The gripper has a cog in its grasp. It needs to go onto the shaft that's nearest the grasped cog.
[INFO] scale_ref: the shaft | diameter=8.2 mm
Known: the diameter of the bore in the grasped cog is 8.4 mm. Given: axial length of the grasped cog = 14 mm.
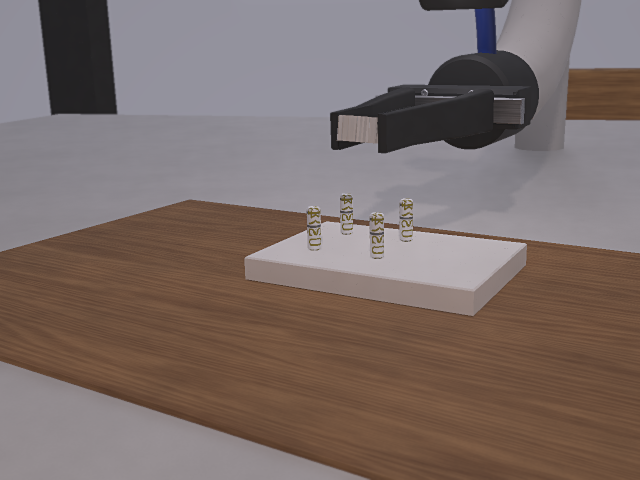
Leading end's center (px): (359, 142)
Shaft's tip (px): (376, 213)
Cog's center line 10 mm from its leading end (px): (361, 123)
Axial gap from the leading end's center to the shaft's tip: 40 mm
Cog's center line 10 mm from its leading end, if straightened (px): (359, 123)
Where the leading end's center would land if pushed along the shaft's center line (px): (360, 211)
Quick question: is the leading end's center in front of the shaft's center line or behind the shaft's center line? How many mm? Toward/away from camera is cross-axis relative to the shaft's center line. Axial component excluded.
Can't tell exactly from this view: somewhere between 4 mm in front and 7 mm behind. A closer look or another angle would help.
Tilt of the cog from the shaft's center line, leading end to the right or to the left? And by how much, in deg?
6 degrees left
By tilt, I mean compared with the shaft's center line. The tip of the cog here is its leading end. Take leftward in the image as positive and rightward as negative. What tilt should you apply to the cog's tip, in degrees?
-6°
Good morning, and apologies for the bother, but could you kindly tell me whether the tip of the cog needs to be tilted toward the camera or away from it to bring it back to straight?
Away
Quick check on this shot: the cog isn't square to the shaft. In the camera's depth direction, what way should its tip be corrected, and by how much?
Away from the camera, 8°
